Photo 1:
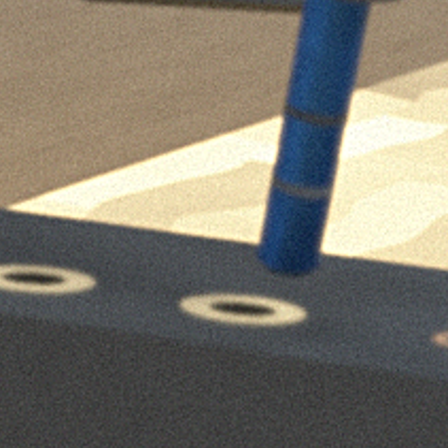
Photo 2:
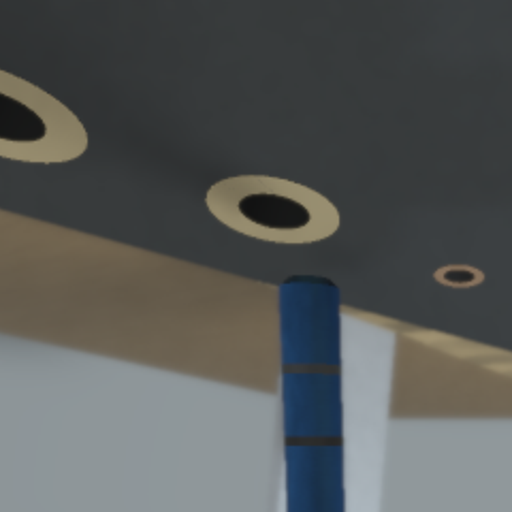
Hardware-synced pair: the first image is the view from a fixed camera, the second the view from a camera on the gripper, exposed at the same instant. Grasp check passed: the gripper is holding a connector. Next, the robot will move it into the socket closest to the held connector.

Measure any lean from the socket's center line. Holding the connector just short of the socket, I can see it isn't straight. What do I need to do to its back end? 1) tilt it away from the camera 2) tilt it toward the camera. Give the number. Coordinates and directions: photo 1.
1
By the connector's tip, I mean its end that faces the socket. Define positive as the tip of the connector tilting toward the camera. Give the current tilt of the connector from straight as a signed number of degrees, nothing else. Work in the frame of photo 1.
-13
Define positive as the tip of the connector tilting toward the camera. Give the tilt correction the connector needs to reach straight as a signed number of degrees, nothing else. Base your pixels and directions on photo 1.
13
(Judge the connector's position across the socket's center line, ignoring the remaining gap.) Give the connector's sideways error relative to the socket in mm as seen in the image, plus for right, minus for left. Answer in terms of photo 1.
+4 mm
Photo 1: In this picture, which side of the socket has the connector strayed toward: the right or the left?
It has strayed toward the right.
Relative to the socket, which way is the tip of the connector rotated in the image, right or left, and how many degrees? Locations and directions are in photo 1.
Left, 5 degrees
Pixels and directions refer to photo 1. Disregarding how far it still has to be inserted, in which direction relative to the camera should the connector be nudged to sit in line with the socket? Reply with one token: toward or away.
away
